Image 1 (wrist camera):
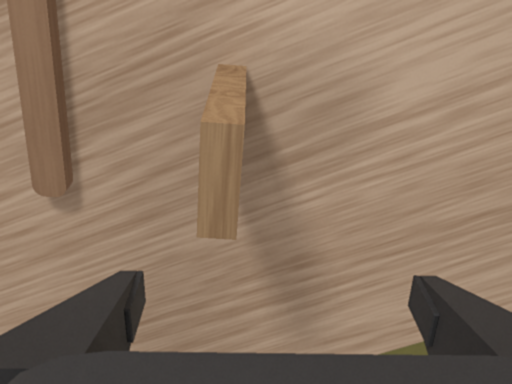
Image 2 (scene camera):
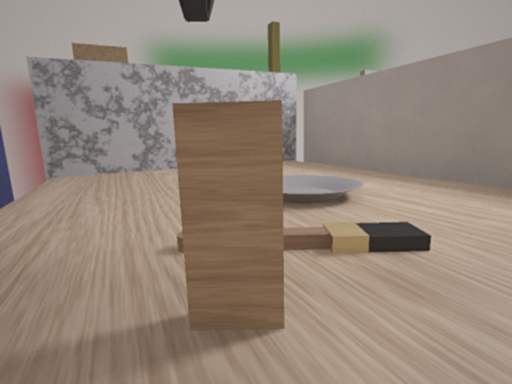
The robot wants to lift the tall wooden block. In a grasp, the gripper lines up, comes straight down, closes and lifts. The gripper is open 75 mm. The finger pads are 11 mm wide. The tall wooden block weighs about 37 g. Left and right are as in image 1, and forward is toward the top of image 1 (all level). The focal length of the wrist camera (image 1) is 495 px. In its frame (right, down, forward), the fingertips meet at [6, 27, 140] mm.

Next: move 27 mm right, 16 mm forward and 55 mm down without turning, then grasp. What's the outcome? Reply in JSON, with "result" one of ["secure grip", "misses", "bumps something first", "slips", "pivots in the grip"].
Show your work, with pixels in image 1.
Open fingertips: [242, 161] and [444, 165]
Their height above the table: 85 mm
Way in: a finger hits the tall wooden block at [238, 163].
Answer: {"result": "bumps something first"}

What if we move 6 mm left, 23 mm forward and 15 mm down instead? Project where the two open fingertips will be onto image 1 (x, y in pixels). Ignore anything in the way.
[125, 188] and [382, 194]

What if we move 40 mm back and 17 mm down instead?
[165, 352] and [380, 355]

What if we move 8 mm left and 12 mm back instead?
[120, 322] and [376, 325]

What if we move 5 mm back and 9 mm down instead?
[152, 282] and [398, 286]

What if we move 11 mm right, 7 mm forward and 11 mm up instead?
[177, 287] and [468, 292]
